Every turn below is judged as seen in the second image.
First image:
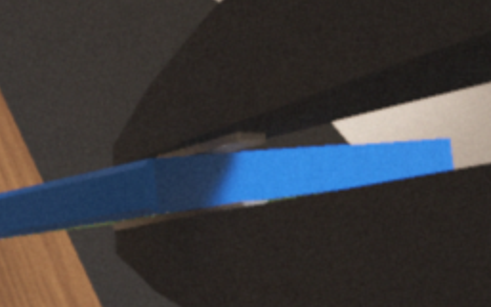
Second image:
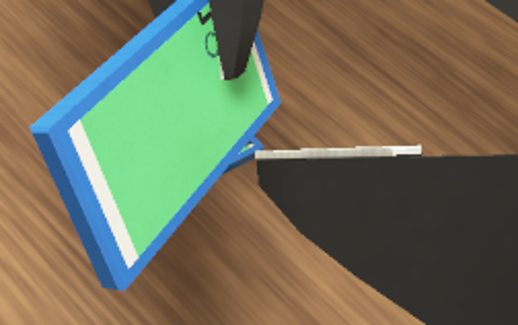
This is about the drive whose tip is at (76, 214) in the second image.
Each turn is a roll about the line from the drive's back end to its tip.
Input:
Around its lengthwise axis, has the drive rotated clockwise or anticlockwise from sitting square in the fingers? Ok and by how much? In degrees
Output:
2° clockwise

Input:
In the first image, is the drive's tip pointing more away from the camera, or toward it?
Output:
Away
